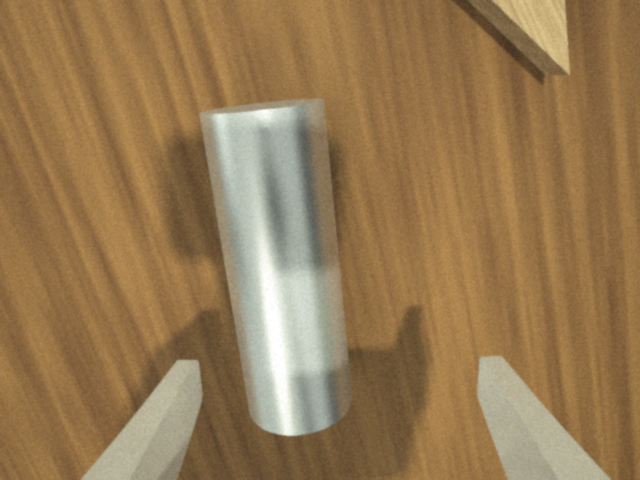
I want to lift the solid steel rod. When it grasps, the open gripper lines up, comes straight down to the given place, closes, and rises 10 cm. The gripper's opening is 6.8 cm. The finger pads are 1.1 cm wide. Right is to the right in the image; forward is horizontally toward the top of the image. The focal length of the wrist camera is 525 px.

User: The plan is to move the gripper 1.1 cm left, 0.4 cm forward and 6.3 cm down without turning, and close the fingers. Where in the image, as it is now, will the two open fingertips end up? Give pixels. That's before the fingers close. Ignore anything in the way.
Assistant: (211, 269) and (402, 266)

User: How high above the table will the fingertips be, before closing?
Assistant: 1.7 cm

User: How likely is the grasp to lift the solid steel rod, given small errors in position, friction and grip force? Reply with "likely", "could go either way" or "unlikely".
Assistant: likely

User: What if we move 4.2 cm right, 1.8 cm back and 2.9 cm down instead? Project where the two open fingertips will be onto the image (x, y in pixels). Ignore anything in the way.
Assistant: (363, 377) and (587, 374)

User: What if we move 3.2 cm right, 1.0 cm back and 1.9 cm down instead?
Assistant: (329, 370) and (569, 368)

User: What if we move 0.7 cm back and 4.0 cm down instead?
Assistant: (231, 327) and (443, 324)

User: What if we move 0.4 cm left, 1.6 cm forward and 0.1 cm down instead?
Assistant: (178, 318) and (466, 314)

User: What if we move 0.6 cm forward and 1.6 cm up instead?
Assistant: (179, 394) and (500, 391)

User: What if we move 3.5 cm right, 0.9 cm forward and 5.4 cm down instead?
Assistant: (338, 264) and (542, 261)

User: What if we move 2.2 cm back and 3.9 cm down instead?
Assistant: (233, 370) and (440, 367)
